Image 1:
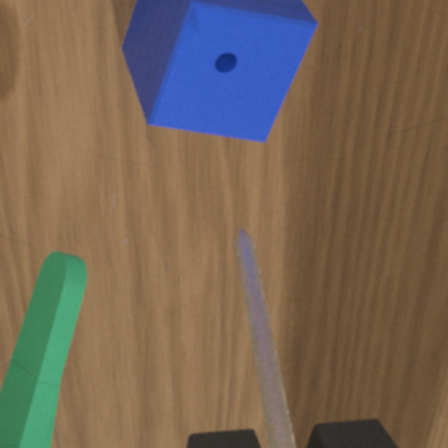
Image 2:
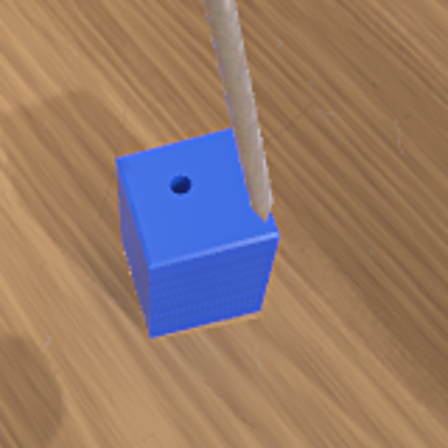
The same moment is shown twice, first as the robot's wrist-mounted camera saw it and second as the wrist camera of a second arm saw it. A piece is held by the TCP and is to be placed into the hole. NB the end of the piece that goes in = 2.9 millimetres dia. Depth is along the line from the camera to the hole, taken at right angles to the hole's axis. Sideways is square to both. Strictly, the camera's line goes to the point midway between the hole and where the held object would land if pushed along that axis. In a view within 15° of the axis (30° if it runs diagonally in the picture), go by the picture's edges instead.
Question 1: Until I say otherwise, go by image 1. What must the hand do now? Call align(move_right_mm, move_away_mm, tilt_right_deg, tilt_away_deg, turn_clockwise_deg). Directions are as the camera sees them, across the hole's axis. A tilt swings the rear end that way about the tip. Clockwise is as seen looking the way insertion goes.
align(8.1, -18.2, 5, 12, 0)
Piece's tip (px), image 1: (241, 229)
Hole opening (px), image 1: (225, 62)
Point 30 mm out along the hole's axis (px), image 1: (279, 168)
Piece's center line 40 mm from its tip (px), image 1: (270, 384)
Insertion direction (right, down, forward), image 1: [-0.05, -0.66, 0.75]
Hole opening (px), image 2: (180, 184)
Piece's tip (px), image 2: (265, 220)
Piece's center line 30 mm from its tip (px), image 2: (231, 60)
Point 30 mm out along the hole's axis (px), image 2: (186, 51)
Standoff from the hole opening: 17 mm
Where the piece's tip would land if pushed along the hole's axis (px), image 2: (252, 279)
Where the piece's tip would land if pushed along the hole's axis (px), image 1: (216, 170)
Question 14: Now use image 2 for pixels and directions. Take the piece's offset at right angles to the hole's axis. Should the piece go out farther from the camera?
Yes
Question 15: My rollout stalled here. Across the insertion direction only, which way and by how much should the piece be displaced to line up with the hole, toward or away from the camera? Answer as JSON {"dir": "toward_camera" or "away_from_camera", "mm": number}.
{"dir": "away_from_camera", "mm": 16}
